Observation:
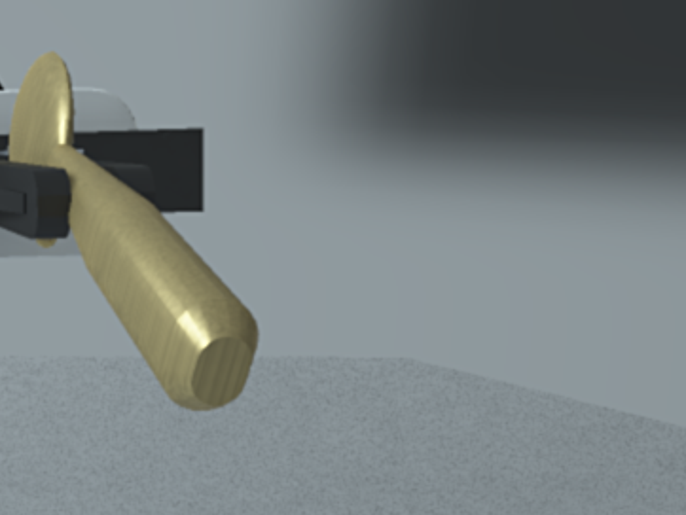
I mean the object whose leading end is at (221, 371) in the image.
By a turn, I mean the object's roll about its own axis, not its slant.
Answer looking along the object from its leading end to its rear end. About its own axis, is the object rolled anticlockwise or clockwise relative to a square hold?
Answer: clockwise
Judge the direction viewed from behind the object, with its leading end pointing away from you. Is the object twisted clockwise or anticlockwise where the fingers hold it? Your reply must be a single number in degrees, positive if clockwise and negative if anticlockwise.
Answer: -11
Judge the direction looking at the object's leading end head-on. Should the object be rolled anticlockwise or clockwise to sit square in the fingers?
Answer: anticlockwise
